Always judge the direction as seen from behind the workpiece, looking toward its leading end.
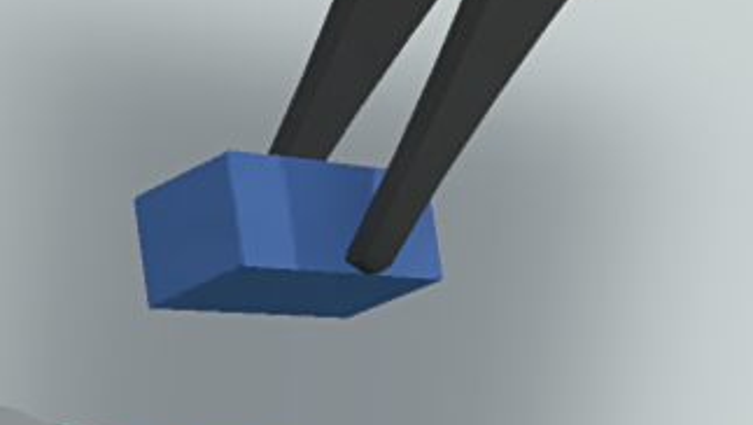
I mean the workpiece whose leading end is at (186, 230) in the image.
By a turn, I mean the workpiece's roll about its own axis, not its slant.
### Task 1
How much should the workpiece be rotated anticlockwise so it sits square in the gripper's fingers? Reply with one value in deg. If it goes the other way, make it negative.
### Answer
16
